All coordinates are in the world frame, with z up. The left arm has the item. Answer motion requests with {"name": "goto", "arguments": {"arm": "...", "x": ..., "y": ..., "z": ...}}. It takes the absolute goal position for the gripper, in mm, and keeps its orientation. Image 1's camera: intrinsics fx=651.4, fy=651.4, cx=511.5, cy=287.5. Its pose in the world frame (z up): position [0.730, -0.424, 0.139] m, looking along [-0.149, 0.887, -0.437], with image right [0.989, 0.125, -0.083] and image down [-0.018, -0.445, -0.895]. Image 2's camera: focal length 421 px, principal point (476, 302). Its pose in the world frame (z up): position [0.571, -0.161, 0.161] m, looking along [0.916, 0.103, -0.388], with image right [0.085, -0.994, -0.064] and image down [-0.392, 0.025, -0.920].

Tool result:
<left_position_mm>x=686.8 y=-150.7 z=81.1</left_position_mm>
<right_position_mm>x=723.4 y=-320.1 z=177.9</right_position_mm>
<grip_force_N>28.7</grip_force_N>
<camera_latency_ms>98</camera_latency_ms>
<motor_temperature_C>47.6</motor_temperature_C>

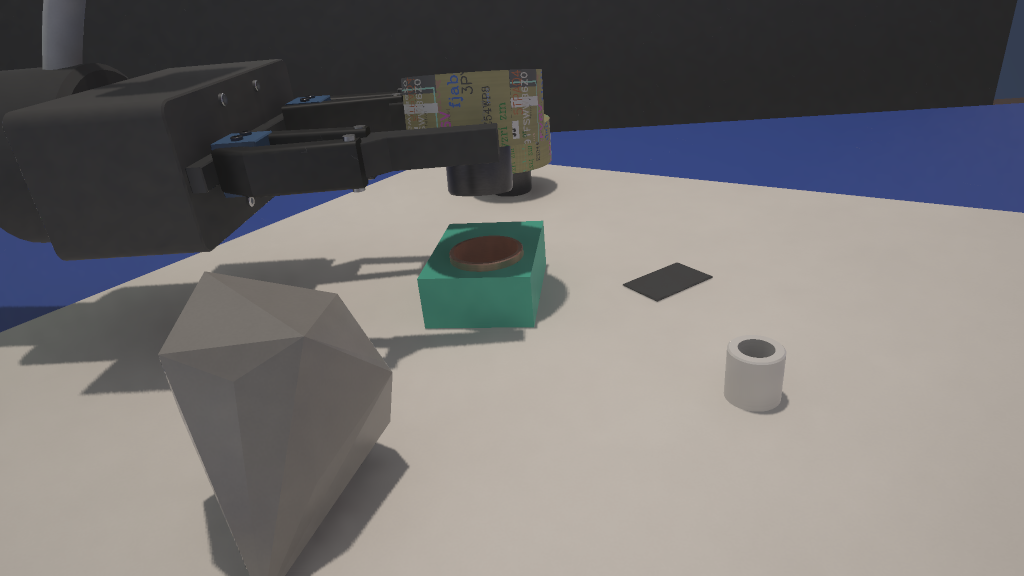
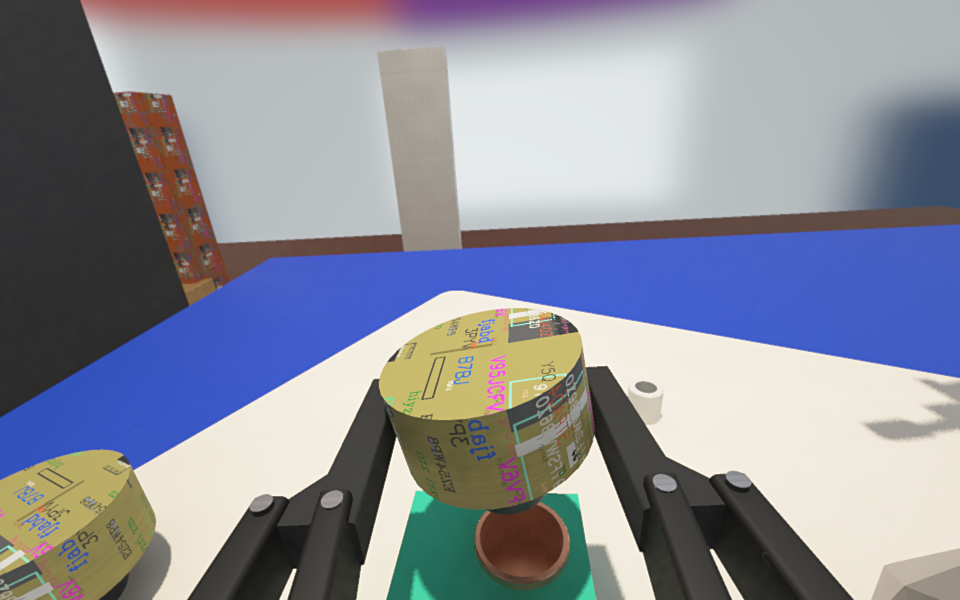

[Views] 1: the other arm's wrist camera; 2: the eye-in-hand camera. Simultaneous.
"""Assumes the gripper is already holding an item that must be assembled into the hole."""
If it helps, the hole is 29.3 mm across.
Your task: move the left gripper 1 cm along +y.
{"name": "goto", "arguments": {"arm": "left", "x": 686.8, "y": -140.7, "z": 81.1}}
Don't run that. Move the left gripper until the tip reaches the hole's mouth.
{"name": "goto", "arguments": {"arm": "left", "x": 686.9, "y": -153.5, "z": 55.0}}
